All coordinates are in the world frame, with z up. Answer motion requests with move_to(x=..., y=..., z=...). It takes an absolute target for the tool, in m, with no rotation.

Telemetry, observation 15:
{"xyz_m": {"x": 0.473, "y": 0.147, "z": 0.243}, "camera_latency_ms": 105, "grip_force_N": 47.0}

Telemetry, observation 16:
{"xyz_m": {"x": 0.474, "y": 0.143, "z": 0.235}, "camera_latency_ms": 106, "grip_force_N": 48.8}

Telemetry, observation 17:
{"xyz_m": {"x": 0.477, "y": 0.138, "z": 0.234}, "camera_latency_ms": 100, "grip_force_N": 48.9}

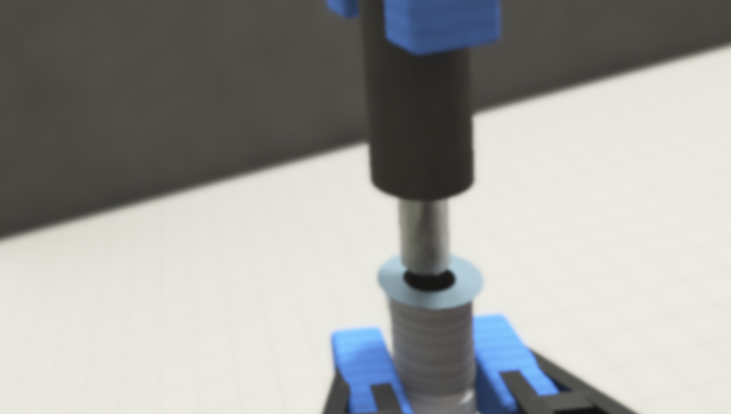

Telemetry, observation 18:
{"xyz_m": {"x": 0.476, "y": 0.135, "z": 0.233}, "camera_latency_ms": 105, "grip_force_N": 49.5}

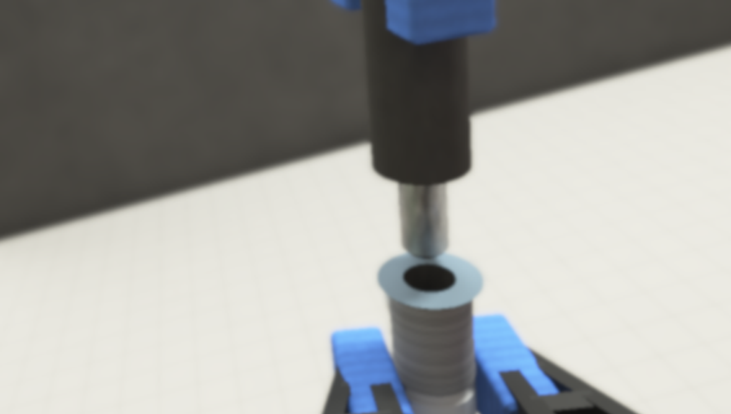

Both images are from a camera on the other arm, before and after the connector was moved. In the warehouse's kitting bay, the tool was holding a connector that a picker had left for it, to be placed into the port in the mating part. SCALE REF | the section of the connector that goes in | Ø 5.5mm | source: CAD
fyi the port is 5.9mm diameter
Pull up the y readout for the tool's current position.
0.135 m
